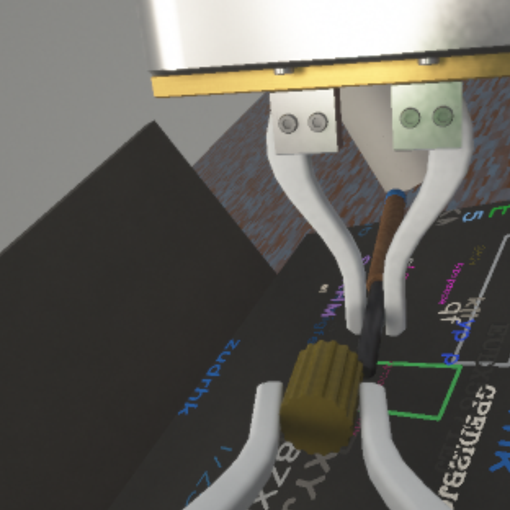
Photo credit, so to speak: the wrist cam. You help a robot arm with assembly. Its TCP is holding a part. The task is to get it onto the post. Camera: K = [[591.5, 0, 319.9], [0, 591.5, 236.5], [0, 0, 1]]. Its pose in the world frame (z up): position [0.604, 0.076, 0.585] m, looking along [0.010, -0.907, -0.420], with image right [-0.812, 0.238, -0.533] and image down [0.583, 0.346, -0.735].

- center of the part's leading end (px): (329, 368)
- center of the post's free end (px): (364, 372)
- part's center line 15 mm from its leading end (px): (318, 410)
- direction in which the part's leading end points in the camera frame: [0.17, -0.41, 0.90]
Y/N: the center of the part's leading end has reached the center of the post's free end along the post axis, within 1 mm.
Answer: no
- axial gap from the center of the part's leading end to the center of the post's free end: 0.35 cm
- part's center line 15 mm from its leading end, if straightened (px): (318, 411)
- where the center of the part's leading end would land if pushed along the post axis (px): (332, 359)
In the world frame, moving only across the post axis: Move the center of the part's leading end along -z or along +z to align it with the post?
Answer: -z
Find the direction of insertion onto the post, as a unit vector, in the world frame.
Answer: [-0.39, -0.91, -0.16]
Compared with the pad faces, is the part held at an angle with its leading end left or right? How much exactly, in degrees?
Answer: 10° right
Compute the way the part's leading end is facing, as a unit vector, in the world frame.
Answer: [-0.37, -0.91, -0.17]
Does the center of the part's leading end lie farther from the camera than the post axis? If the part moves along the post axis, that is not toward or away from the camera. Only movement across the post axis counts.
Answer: no
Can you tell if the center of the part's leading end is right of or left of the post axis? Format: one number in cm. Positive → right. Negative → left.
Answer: -0.83
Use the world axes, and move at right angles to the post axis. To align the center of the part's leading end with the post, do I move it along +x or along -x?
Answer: -x
